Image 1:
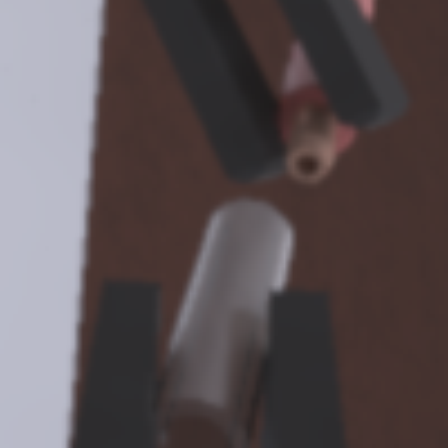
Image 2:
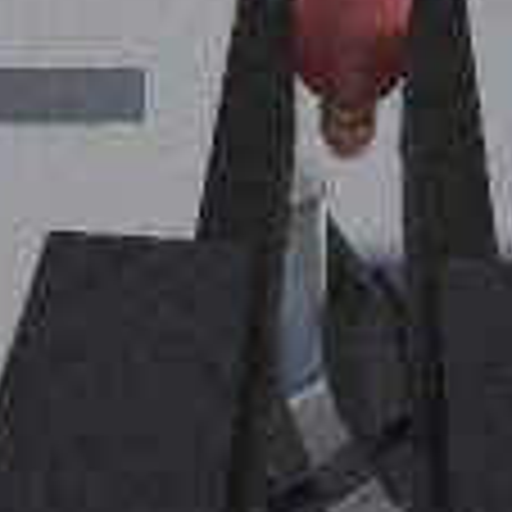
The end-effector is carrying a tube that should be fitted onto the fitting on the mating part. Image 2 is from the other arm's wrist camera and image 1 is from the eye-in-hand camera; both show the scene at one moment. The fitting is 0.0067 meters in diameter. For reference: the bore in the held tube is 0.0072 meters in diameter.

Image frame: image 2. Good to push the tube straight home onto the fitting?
No. Shift the tube 8 mm right and 1 mm toward the camera. Then guide it straight on.
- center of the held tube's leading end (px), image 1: (250, 235)
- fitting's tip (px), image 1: (307, 165)
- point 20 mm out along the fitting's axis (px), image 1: (294, 229)
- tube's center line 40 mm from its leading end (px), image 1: (206, 403)
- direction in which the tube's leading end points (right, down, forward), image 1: [0.28, -0.35, 0.89]
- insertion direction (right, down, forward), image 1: [0.28, -0.35, 0.89]
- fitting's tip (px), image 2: (347, 141)
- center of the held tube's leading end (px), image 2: (283, 186)
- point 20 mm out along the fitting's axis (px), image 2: (345, 223)
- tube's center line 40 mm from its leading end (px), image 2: (288, 323)
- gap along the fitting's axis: 13 mm
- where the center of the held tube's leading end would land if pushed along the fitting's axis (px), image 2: (281, 131)
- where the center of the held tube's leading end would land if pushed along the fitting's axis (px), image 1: (261, 194)
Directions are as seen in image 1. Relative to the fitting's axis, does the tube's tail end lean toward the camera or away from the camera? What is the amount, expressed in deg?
0 degrees
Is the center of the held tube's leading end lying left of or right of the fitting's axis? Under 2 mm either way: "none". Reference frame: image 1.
left
